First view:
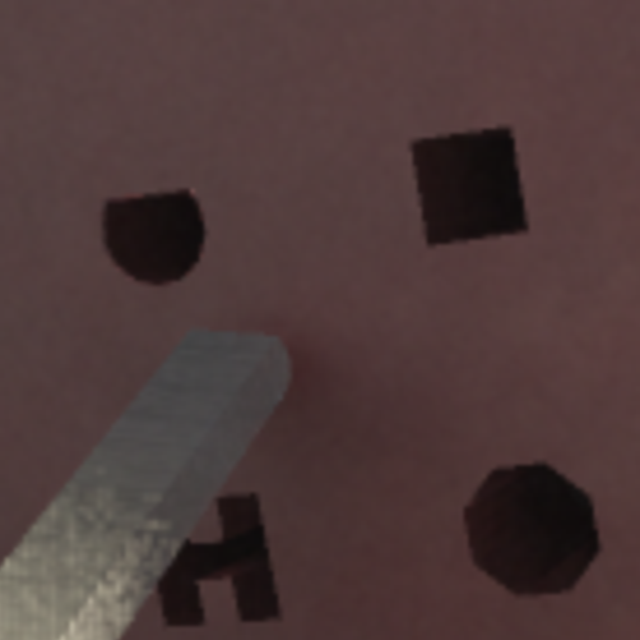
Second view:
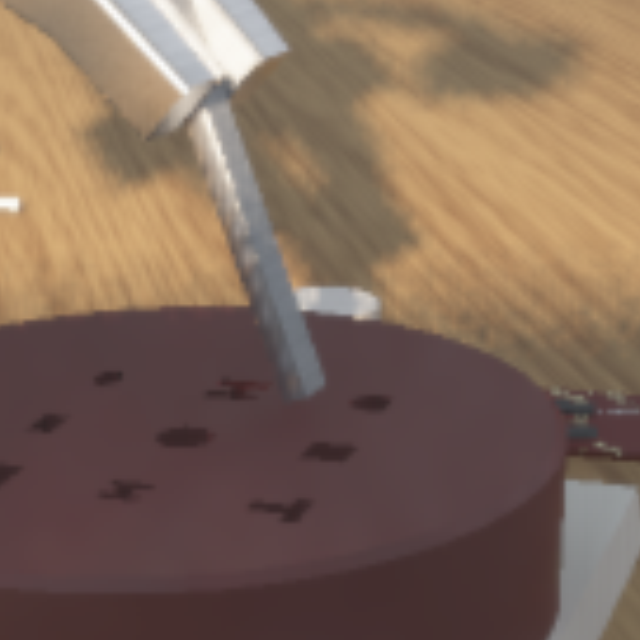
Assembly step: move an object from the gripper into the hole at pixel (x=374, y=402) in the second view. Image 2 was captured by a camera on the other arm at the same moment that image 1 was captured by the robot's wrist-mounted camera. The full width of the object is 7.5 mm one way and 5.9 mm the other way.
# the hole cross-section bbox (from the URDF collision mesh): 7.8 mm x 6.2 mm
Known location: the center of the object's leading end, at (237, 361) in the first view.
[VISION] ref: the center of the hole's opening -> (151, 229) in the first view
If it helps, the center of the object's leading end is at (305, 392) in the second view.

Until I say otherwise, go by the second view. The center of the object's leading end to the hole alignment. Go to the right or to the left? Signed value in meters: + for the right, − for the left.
0.011

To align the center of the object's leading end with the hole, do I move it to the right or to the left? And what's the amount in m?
Right, 0.011 m

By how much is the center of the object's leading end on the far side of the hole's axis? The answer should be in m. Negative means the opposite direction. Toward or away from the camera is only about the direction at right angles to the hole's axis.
-0.003

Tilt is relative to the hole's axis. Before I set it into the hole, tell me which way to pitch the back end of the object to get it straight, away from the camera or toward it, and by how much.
Toward the camera by 8.1°

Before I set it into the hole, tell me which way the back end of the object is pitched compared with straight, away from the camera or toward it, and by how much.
Away from the camera by 8.1°

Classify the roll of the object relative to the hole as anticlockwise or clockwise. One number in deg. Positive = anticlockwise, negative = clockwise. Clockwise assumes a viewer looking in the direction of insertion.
-11.2

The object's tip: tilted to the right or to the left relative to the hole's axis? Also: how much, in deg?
Right, 18.6°

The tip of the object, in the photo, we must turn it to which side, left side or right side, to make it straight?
left

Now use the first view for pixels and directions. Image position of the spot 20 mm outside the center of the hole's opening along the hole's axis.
(16, 243)

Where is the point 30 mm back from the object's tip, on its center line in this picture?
(65, 595)

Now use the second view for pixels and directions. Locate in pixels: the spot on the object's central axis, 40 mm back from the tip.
(220, 150)

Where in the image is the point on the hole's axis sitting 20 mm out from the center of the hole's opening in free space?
(374, 280)

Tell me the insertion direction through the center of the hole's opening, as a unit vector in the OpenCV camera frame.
[0.04, 0.90, 0.43]

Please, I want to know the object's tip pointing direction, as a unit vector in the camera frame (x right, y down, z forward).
[0.35, 0.90, 0.25]

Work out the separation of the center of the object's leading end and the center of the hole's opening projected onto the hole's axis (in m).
0.003 m

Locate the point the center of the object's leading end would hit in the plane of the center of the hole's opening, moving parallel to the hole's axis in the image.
(305, 409)

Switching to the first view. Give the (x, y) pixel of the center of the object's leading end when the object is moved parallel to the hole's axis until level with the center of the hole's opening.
(253, 356)

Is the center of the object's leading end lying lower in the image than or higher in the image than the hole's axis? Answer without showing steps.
Lower

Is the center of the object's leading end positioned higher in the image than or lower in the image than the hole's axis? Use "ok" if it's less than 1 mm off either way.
Lower

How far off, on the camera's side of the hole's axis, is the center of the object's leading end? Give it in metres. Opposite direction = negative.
0.005

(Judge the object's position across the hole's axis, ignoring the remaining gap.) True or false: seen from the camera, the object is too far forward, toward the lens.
True
